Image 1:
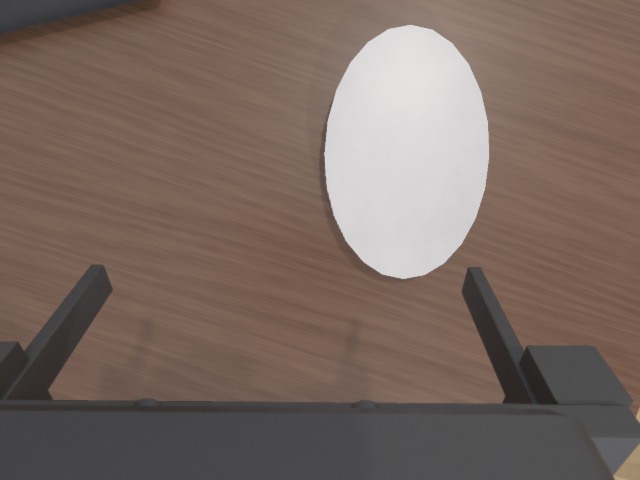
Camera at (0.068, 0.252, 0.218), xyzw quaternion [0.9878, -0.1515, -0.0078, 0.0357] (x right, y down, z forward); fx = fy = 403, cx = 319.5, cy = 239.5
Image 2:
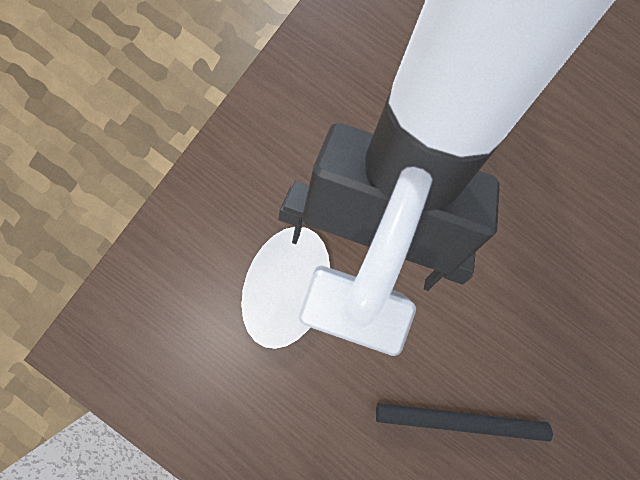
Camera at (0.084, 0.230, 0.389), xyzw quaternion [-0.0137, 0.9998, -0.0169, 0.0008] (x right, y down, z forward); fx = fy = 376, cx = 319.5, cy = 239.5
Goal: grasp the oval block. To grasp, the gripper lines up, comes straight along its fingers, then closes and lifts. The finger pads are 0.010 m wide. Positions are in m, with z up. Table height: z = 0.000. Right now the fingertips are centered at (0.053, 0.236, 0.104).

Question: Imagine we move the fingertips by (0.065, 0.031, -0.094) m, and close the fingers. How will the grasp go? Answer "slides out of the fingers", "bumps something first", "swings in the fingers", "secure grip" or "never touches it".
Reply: secure grip

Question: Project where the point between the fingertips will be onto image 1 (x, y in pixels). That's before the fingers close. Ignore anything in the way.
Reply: (404, 151)

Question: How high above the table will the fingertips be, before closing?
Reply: 0.010 m

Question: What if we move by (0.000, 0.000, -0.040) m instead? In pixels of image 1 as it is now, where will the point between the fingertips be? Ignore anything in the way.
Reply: (295, 261)

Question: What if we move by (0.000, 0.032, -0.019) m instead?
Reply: (261, 176)

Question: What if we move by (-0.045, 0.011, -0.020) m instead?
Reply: (153, 276)

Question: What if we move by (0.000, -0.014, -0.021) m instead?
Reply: (304, 308)

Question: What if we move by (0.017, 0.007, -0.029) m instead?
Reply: (331, 232)

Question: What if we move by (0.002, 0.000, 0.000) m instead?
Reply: (294, 276)

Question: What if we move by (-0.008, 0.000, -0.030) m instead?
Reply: (271, 271)

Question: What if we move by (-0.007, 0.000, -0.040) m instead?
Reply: (277, 266)
